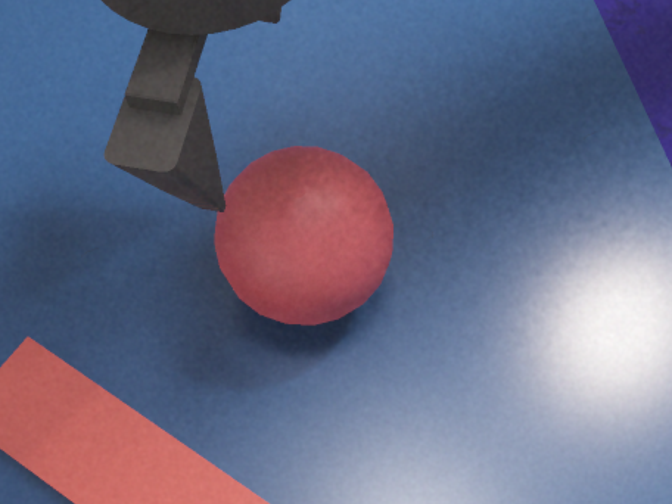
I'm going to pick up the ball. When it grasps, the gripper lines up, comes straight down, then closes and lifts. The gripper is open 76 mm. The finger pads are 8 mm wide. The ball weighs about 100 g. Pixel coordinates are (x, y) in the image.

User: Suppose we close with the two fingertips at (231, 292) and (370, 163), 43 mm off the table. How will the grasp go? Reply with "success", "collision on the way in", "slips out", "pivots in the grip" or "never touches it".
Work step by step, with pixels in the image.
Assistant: Way in: clear.
The fingers overlap it by 27 mm from their tips.
Width at the pads: 66 mm
Once gripped, the pads press on it about 10° from head-on.
Weight: about 100 g
Center of mass: (304, 236), 2 mm horizontally from the middle of where it's gripped
The pads can hold that.
Answer: success
